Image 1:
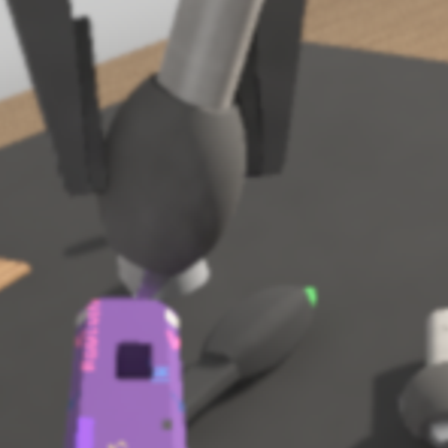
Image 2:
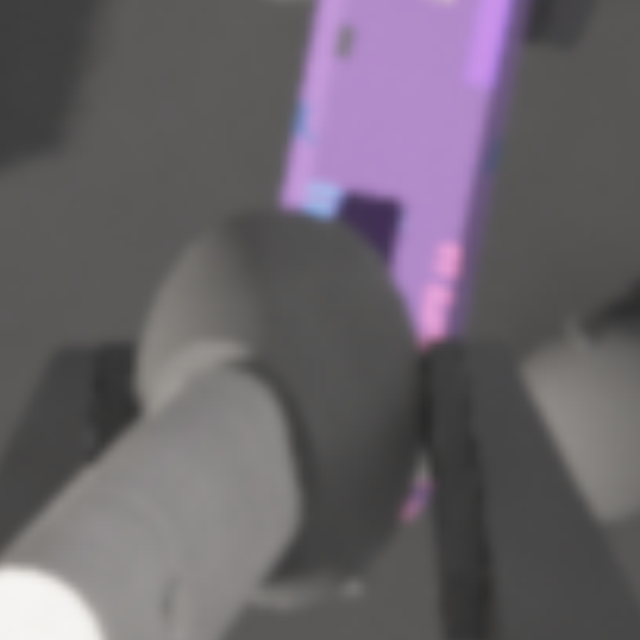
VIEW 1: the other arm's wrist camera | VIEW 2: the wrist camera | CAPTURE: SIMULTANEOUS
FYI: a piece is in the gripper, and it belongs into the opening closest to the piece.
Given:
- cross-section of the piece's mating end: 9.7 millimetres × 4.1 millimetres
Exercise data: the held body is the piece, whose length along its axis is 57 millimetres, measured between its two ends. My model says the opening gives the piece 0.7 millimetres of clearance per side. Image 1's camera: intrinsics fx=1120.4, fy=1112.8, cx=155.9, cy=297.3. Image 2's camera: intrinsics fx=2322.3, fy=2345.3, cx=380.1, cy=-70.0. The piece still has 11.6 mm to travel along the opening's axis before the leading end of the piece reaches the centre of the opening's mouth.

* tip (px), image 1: [135, 286]
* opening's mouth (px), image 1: [134, 360]
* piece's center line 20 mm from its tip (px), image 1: [175, 151]
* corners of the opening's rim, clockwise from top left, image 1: [115, 341], [152, 342], [154, 381], [113, 380]
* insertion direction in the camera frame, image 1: [-0.03, 0.90, 0.44]
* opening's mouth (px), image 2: [360, 264]
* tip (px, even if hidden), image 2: [355, 318]
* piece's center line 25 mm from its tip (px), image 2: [246, 446]
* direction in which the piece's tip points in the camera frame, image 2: [0.25, -0.15, 0.96]
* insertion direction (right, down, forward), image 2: [0.02, -0.18, 0.98]
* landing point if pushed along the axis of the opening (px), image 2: [359, 264]
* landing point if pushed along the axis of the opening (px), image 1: [134, 360]

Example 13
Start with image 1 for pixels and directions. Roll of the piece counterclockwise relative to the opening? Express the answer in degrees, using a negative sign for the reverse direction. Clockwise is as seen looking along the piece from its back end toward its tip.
22

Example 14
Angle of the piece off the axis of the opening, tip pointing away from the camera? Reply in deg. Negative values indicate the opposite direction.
-1

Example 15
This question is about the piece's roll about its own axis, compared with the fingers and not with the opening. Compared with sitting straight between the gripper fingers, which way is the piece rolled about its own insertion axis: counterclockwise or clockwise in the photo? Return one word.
counterclockwise

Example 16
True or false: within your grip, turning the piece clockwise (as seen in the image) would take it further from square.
False

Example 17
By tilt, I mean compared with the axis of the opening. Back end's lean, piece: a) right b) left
a

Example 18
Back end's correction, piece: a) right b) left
b

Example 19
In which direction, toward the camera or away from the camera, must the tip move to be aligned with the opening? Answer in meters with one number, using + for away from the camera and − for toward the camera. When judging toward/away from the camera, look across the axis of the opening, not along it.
0.000
